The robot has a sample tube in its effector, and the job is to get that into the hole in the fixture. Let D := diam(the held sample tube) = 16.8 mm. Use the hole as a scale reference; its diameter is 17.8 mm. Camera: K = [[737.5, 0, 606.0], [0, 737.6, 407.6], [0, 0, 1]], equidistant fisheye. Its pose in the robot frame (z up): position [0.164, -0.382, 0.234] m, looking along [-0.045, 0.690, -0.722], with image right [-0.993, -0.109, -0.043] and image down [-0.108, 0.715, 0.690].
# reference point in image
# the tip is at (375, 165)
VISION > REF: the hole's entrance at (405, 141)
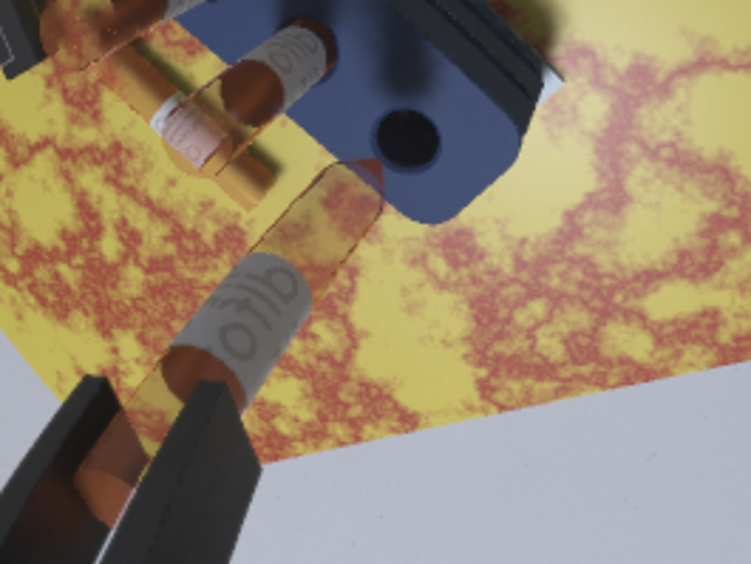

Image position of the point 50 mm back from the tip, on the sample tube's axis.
(277, 283)
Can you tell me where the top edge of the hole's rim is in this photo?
(401, 110)
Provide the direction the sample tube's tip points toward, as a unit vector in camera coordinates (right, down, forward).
[0.13, -0.68, 0.72]
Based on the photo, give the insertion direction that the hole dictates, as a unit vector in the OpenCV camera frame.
[0.04, -0.69, 0.72]
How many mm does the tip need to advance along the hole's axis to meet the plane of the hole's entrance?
24.7 mm
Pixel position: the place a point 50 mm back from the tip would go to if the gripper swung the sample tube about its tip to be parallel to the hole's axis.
(297, 284)
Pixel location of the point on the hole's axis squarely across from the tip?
(378, 181)
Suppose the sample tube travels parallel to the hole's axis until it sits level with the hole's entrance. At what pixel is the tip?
(403, 126)
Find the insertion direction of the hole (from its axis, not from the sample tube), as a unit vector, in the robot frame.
[0.00, 0.00, -1.00]
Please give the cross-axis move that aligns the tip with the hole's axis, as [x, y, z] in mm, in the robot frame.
[-0.6, 4.3, 0.0]
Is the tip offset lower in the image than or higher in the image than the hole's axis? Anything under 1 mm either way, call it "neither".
higher
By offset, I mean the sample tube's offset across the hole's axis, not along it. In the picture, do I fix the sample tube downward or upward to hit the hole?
Fix it downward in the picture.
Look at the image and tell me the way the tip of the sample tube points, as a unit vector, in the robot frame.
[-0.08, -0.01, -1.00]
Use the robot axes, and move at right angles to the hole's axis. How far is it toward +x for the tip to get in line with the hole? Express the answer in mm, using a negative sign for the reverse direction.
-0.6
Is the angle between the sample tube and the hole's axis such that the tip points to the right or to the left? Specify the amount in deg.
right, 5°
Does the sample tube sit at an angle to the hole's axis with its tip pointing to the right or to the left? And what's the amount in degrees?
right, 5°
